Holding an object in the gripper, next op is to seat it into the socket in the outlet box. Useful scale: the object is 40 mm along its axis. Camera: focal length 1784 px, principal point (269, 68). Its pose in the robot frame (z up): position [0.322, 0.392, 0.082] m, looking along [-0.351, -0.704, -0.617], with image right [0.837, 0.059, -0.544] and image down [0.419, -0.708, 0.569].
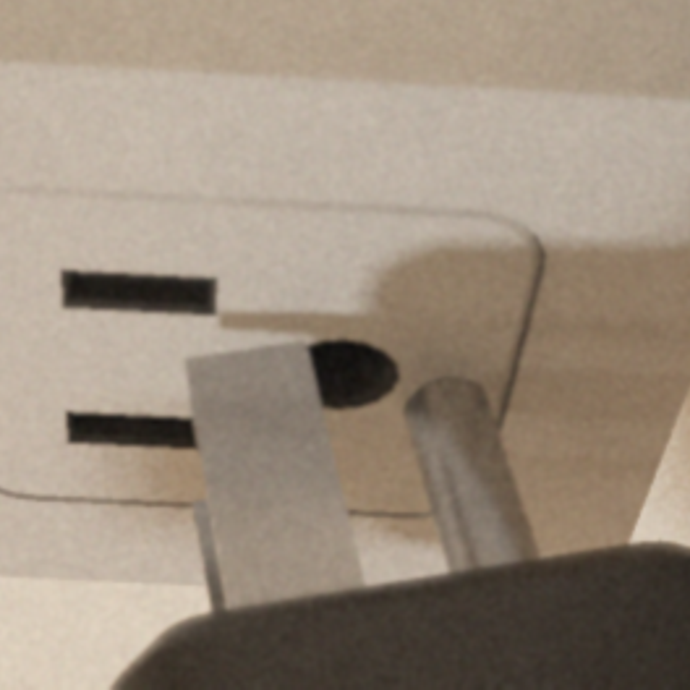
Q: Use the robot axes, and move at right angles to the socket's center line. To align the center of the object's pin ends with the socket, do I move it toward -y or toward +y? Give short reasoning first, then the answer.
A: Move to the right ≈ -5.8 mm, along [0.85, 0.06, -0.53]
Move away from the viewer ≈ -1.6 mm, along [0.05, -1.00, -0.03]
y: -5.8 × 0.06 + -1.6 × -1.0 = 1.3 mm
Final answer: +y
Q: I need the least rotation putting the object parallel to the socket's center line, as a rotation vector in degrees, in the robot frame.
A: [3, -11, -2]
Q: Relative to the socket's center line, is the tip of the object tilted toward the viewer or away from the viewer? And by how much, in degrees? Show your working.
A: If it were straight, the object would be seen about 56° from end-on
It's seen about 54° from end-on
Its rear end leans 56 - 54 = 2° toward the viewer, so its tip points away from the viewer
Final answer: 2 deg away
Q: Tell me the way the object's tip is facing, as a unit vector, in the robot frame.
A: [-0.68, -0.06, -0.73]
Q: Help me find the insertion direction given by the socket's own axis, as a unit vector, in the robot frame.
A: [-0.53, 0.00, -0.85]
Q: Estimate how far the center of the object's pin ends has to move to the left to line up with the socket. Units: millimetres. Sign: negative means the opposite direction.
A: 5.8
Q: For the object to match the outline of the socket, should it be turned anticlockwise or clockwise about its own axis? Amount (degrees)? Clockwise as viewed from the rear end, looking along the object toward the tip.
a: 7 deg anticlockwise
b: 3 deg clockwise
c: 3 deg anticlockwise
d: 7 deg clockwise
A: b
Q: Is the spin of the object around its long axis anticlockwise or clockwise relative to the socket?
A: Anticlockwise
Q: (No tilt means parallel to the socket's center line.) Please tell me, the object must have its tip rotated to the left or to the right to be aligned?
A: To the right.
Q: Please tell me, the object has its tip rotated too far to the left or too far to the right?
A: Too far to the left.
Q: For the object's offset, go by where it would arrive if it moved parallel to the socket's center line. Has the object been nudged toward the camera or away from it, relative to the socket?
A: Away from it
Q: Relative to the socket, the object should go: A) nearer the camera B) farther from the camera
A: A
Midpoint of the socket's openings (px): (232, 369)
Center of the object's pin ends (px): (338, 413)
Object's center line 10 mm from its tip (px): (378, 572)
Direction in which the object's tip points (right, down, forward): [-0.18, -0.66, 0.73]
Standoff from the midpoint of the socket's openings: 1.7 mm
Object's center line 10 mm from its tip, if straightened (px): (339, 580)
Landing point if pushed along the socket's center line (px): (337, 388)
